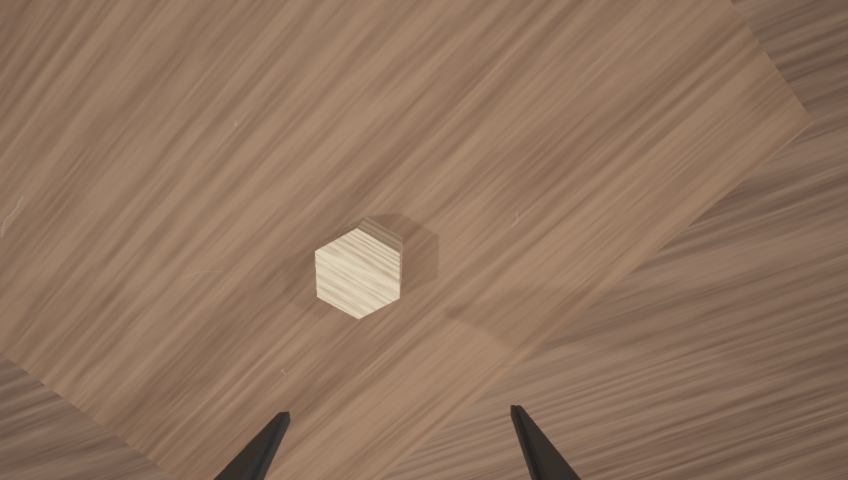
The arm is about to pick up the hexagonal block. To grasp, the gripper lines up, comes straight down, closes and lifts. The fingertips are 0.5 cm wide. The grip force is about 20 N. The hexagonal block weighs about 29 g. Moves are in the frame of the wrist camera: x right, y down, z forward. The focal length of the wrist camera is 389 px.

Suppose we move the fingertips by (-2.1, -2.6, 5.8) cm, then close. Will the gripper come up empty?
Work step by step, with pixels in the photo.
Open fingertips: (287, 314) and (444, 309)
Their height above the table: 3.4 cm
Way in: clear.
Between the pads: nothing. They close 0.2 cm short of it.
Answer: Yes.

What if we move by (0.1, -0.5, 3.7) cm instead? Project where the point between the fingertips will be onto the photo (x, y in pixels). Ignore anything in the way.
(408, 367)

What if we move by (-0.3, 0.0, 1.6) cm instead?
(395, 395)
